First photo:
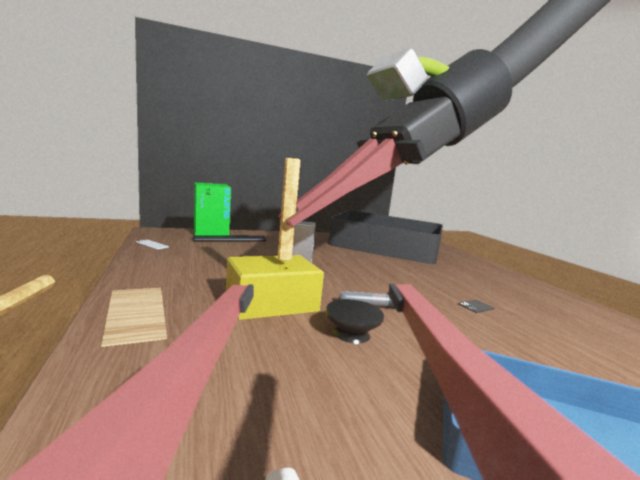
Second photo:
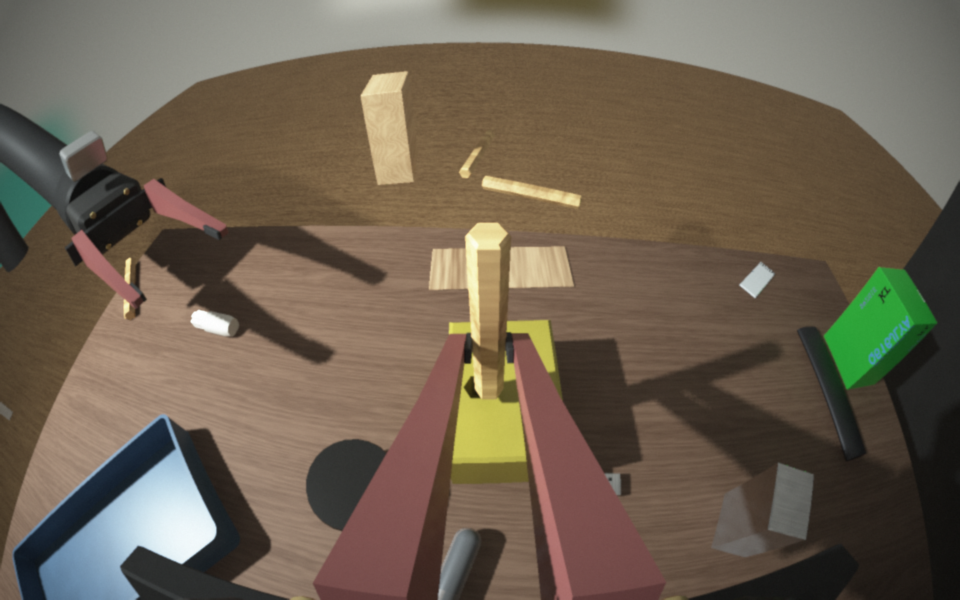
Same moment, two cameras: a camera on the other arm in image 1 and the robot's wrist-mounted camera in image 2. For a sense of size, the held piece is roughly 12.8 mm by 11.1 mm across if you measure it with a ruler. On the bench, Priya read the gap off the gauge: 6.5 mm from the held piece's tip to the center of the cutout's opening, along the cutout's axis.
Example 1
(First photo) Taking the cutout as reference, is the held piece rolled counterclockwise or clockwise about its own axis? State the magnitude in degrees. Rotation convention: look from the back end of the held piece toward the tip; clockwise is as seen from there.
1 deg clockwise
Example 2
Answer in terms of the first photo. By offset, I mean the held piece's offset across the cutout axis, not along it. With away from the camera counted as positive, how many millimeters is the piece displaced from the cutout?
6.6 mm
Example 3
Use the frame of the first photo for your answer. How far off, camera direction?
6.6 mm too far from the camera.
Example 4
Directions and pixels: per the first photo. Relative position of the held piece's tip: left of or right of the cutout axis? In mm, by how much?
2.6 mm right
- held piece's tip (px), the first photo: (284,259)
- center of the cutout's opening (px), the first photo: (280,267)
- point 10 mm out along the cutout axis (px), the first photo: (281,257)
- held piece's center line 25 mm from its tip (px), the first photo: (286,233)
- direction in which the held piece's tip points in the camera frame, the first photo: [-0.10, 0.96, 0.25]
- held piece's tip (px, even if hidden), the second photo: (489,389)
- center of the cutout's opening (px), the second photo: (478,387)
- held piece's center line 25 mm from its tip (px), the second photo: (489,360)
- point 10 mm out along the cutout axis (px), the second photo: (477,376)
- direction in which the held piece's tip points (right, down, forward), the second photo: [0.02, 0.66, 0.75]
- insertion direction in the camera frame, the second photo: [0.02, 0.66, 0.75]
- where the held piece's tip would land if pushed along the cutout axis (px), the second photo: (489,395)
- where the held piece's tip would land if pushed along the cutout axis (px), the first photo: (283,265)
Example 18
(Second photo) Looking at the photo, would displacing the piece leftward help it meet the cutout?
Yes
